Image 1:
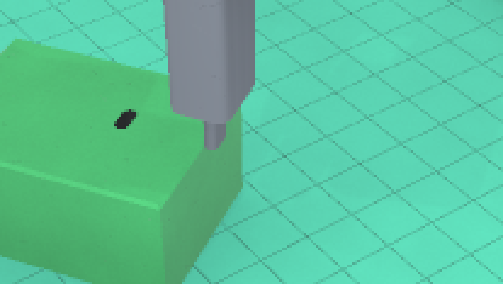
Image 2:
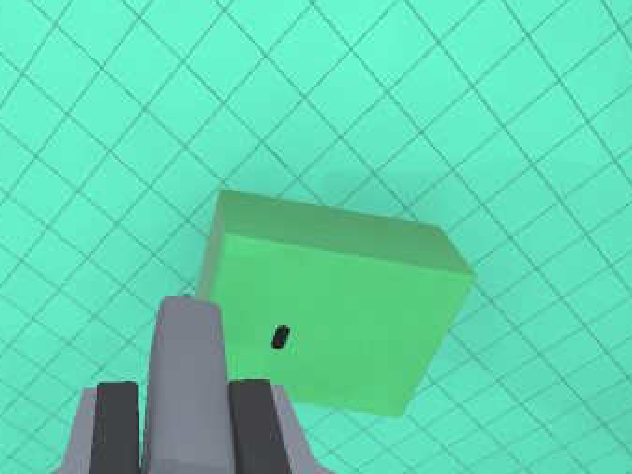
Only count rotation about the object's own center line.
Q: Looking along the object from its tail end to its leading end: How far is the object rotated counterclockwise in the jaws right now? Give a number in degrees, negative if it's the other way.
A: -11
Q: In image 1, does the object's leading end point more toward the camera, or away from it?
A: Away
